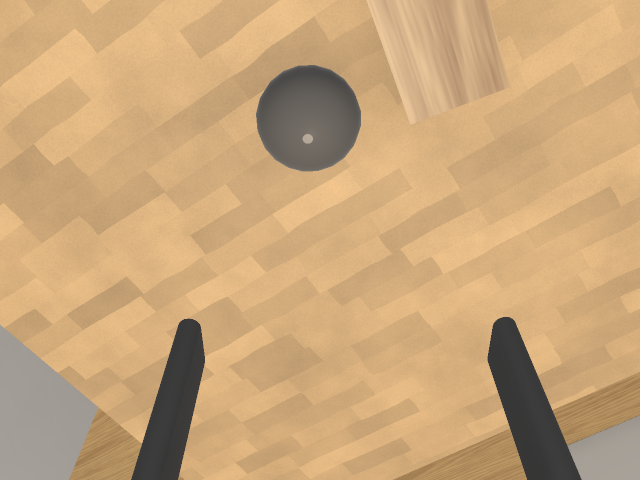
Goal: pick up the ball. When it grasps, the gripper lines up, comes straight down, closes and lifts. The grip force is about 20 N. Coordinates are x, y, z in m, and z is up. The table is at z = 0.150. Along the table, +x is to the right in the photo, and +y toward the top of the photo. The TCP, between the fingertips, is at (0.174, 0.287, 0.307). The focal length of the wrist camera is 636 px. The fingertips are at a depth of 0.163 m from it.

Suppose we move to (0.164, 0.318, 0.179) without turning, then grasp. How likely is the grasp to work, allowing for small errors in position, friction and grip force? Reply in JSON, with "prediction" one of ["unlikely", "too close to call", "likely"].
{"prediction": "unlikely"}

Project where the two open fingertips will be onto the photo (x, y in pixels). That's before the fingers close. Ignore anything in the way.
(220, 75) and (401, 74)

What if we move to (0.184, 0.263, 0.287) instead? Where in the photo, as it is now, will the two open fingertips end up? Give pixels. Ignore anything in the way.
(253, 362) and (495, 361)

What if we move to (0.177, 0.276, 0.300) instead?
(220, 357) and (485, 356)

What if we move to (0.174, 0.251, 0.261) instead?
(234, 338) and (444, 337)

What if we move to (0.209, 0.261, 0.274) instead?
(334, 339) and (561, 337)
